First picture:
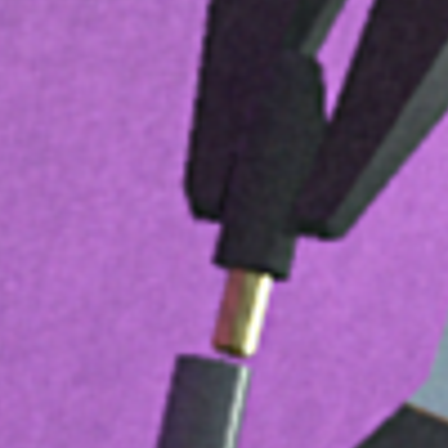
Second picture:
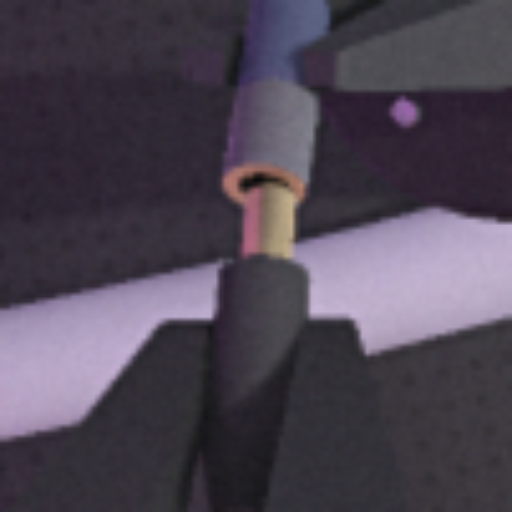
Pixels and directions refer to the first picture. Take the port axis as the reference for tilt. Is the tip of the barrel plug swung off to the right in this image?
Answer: No.

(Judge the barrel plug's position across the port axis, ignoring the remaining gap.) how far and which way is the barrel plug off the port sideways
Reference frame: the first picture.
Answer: 2 mm right

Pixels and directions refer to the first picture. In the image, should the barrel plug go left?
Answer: Yes

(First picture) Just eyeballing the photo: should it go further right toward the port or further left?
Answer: It should go further left.

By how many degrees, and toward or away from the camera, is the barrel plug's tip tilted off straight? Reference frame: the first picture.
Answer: 2 degrees, away from the camera.

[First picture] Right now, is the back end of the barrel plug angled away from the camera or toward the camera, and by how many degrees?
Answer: Toward the camera, 2 degrees

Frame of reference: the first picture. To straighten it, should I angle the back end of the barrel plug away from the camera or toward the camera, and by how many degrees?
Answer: Away from the camera, 2 degrees
